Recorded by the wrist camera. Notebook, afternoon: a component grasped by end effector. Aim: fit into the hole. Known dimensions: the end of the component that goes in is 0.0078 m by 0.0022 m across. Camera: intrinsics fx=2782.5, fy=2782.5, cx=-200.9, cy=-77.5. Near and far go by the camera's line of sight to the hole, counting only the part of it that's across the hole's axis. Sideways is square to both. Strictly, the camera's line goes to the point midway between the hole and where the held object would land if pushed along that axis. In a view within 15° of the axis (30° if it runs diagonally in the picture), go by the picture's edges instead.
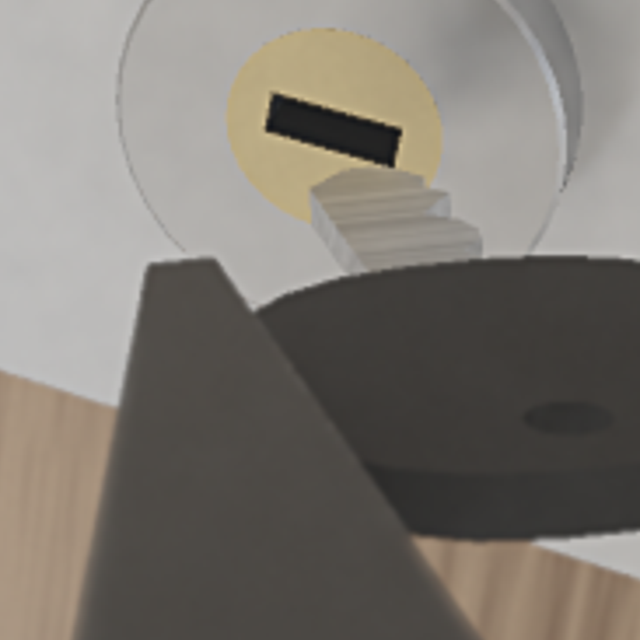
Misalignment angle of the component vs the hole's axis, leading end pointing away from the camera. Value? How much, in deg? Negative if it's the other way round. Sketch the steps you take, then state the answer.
Leading end at [364, 185]
30 mm back along its center line: [500, 361]
If it were straight, that would be at [234, 429]
The difference has a component of 157.5 px nearer to the camera
At about 16.91 px/mm, that's 157.5 / 16.91 = 9.3 mm
Its back end leans asin(9.3 / 30) = 18° that way, so its leading end points further from the camera
Answer: 18

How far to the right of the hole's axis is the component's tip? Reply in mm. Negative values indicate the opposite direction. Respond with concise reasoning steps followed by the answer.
Leading end at [364, 185], hole at [332, 129]
Gap along the axis ≈ 7.6 mm
Pushed straight in, it lands at [391, 134]
Its miss has a component of 53.3 px to the right
Scale that way ≈ 16.27 px/mm
Offset = 53.3 / 16.27 = 3.3 mm
Answer: 3.3

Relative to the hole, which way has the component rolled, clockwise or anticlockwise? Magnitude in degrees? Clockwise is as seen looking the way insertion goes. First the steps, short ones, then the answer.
Across its leading end, its midline runs from [344, 187] to [383, 183]
Matched to the hole, that would run from [345, 182] to [383, 187]
So it's rolled about 14° anticlockwise
Answer: anticlockwise, 14°

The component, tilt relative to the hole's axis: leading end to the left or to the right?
left

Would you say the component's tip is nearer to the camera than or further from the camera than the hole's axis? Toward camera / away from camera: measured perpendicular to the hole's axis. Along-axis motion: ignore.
nearer

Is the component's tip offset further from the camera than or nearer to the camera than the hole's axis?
nearer
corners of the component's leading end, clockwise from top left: [343, 169], [382, 165], [384, 200], [346, 204]
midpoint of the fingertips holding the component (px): [501, 363]
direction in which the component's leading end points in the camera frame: [-0.03, -0.20, 0.98]
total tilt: 27°
